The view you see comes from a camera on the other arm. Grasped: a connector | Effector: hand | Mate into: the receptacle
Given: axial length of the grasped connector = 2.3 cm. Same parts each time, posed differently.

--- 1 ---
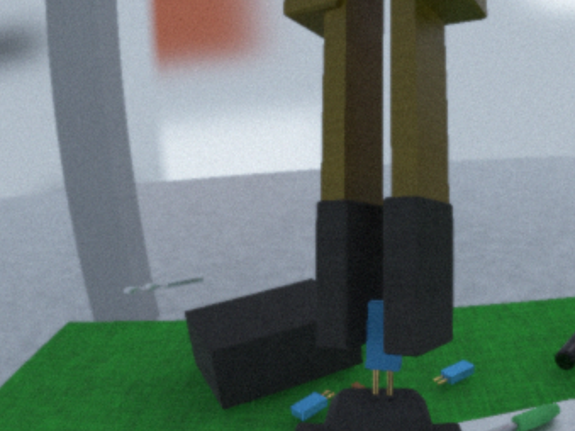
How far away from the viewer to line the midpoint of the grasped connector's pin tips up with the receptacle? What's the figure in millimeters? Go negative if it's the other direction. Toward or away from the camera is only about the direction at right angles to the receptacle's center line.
-5
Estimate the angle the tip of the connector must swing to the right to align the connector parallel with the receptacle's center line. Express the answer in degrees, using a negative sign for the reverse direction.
2
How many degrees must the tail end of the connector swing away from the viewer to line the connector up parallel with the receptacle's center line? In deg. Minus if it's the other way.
1
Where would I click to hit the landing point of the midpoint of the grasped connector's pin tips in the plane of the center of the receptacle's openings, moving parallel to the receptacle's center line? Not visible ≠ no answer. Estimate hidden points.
(382, 395)

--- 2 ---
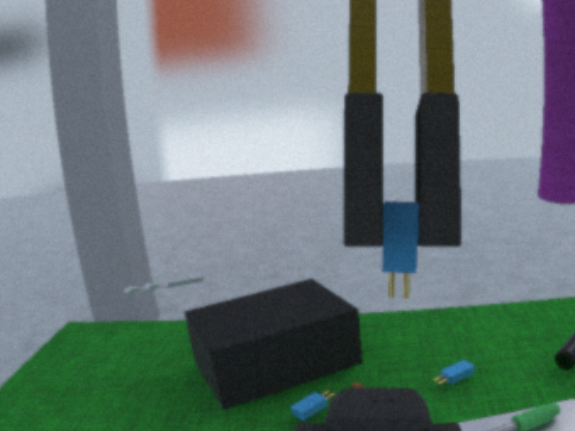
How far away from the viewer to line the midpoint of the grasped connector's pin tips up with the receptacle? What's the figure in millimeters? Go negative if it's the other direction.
-5
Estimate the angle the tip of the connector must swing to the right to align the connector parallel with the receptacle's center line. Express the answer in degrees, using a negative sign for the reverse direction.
1
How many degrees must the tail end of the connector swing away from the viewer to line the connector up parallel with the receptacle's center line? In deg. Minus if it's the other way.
9
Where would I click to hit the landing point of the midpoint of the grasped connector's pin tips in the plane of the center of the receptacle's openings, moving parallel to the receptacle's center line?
(398, 394)

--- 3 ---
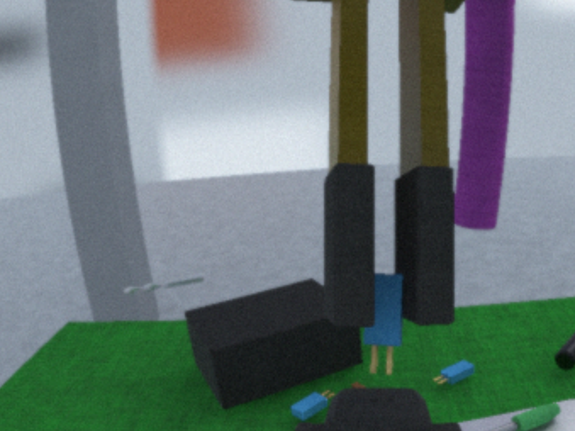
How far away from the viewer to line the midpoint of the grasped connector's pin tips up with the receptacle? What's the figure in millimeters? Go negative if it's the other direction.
2
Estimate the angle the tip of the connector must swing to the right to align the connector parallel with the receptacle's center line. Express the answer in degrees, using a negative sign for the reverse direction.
3
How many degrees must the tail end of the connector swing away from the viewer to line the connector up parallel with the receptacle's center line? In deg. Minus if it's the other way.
-10
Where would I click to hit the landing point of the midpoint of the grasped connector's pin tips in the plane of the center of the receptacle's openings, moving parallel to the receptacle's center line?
(381, 403)

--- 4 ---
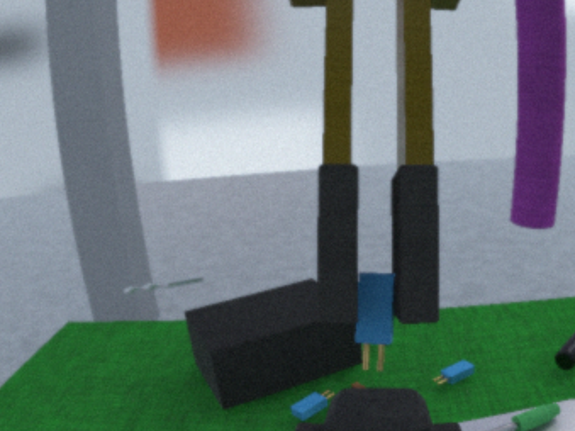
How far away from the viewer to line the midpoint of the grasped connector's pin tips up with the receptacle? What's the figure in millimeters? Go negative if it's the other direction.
-1
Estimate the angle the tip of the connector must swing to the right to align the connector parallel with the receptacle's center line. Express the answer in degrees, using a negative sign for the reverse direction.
3
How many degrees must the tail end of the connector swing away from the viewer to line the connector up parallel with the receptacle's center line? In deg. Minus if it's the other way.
-1
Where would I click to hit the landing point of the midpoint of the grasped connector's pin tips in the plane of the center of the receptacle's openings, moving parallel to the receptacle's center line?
(372, 398)

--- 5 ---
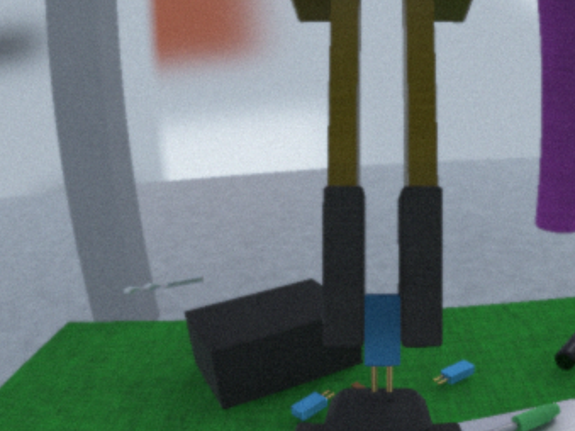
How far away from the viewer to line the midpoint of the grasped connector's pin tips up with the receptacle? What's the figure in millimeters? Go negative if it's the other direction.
0
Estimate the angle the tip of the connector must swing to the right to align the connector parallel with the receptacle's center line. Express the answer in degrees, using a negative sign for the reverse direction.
0
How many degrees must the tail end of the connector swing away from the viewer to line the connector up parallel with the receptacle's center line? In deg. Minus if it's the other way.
0
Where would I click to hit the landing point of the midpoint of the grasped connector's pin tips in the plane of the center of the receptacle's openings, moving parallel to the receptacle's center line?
(382, 400)

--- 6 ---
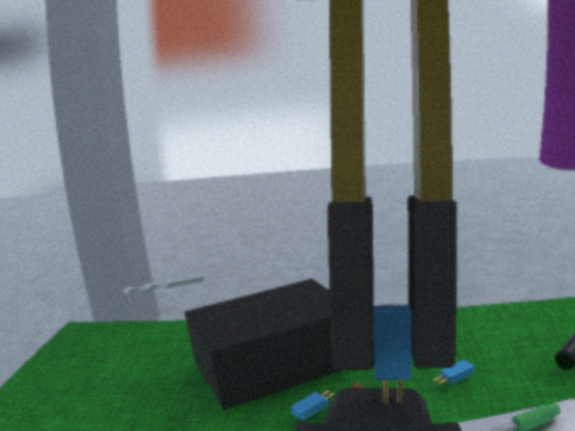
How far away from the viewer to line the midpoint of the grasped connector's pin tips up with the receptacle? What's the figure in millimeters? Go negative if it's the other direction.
2
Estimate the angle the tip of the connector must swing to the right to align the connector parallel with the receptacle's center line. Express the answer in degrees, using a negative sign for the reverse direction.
-1
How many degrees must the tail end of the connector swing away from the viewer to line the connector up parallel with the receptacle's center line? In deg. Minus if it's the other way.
9
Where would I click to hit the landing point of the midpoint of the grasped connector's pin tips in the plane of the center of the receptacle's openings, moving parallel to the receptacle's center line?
(393, 403)

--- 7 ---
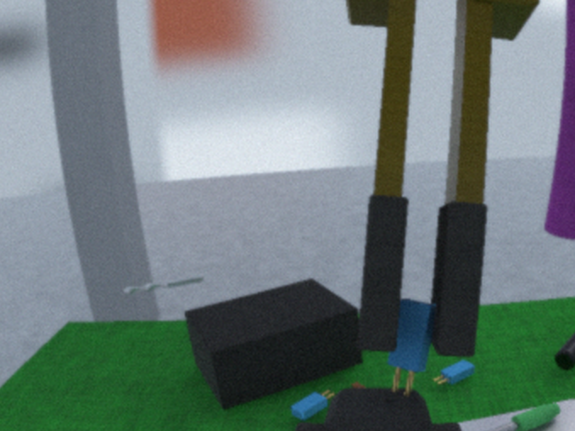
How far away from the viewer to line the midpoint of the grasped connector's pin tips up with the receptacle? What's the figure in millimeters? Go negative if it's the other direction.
-4
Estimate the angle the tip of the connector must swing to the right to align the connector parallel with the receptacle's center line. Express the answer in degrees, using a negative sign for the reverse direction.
11
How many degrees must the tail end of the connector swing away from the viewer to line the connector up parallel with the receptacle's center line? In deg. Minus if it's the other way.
-1
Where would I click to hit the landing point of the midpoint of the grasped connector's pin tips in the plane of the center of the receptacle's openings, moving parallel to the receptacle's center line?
(400, 395)

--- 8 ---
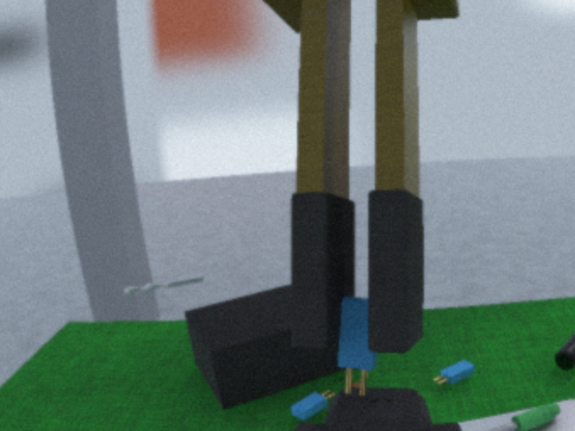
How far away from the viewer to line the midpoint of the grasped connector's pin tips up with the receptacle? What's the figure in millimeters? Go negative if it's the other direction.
-1
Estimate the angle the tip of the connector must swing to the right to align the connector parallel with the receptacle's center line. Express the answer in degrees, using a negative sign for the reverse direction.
4
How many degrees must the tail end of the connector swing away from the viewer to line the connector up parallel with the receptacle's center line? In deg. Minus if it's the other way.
1
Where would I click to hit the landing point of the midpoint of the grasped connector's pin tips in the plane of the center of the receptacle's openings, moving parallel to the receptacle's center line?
(355, 399)
